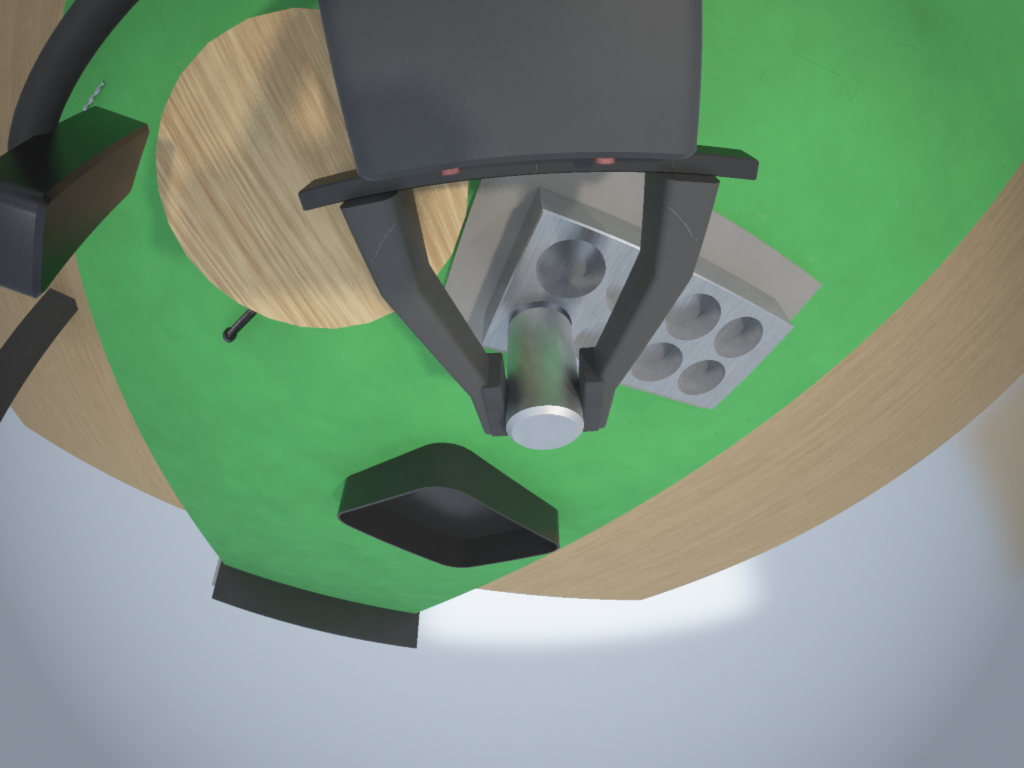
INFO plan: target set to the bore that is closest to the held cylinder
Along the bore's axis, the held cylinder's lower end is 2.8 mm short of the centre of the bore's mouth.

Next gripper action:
Swing the held cylinder's rear end 3° nearer to the camera, pivoting on its leading end. Move the held cylinder 1.0 mm further from the camera. Then push it straight in.
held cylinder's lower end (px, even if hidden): (539, 328)
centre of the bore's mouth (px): (540, 326)
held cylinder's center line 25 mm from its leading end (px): (542, 371)
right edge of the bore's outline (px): (571, 324)
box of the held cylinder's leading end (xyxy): [512, 308, 566, 347]
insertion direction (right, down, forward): [0.01, -0.75, 0.66]
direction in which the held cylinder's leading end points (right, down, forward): [0.00, -0.78, 0.63]
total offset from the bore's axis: 1.1 mm
